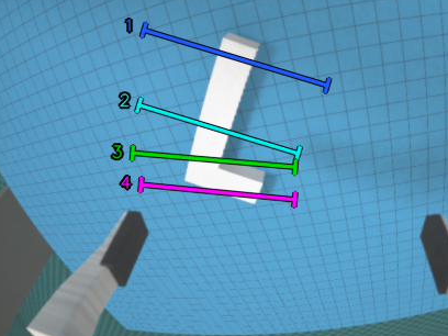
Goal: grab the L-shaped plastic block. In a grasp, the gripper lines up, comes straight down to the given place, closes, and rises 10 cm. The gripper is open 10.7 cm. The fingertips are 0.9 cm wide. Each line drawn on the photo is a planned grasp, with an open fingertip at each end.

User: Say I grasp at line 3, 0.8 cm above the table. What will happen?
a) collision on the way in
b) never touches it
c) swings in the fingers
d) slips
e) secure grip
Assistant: e
